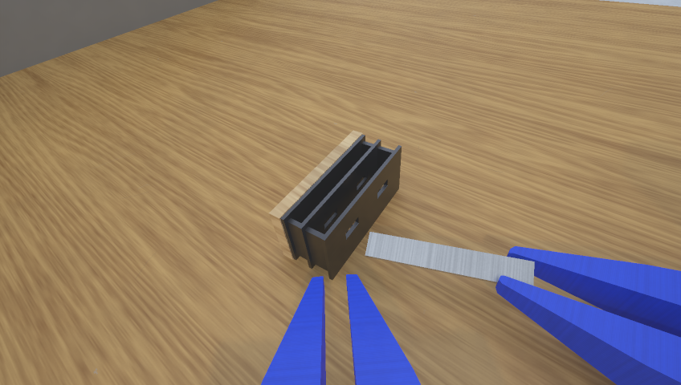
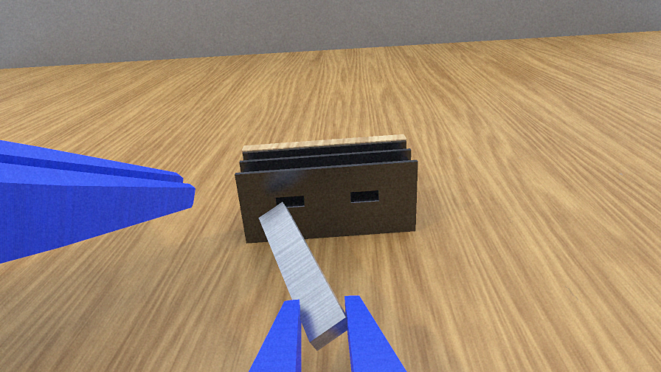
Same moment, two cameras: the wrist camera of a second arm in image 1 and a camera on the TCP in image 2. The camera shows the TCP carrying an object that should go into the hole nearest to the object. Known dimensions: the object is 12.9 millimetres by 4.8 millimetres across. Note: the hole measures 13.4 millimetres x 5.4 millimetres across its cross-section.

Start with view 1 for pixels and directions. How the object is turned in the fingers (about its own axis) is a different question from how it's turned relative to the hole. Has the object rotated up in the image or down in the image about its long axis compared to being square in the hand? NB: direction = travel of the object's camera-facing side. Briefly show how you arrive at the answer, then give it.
Across its tip, its midline runs from (365, 256) to (370, 232)
Square in the fingers, that would run from (365, 254) to (370, 234)
So it's rolled about 25° down in the image
So: Down

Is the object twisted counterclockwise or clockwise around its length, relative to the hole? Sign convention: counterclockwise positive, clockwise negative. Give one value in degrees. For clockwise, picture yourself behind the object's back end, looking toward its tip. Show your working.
Across its tip, its midline runs from (365, 256) to (370, 232)
Matched to the hole, that would run from (365, 254) to (370, 234)
So it's rolled about 25° counterclockwise
So: +25

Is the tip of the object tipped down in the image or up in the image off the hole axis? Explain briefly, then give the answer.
Tip at (368, 244)
50 mm back along its center line: (467, 263)
If it were straight, that would be at (461, 288)
The difference has a component of 25.2 px up in the image
At about 2.09 px/mm, that's 25.2 / 2.09 = 12.1 mm
Its back end leans asin(12.1 / 50) = 14° that way, so its tip points down in the image
So: Down

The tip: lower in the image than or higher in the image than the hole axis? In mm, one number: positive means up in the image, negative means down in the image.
-4.6

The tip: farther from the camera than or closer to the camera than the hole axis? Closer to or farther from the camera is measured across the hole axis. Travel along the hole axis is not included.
Closer

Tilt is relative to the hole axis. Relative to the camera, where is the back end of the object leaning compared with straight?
Away from the camera

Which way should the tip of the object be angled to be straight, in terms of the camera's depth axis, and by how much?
Away from the camera, 9°
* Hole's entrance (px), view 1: (352, 227)
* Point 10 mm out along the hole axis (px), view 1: (367, 234)
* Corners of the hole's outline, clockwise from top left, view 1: (358, 217), (358, 223), (346, 239), (345, 233)
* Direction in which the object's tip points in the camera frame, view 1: [-0.95, -0.15, 0.27]
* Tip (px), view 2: (273, 213)
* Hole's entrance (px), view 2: (289, 202)
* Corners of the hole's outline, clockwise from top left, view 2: (275, 198), (303, 196), (304, 205), (276, 207)
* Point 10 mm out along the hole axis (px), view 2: (289, 212)
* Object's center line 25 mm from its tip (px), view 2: (286, 241)
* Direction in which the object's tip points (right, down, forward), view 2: [-0.32, -0.40, 0.86]
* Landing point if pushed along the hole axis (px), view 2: (275, 199)
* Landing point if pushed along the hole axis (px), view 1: (345, 233)
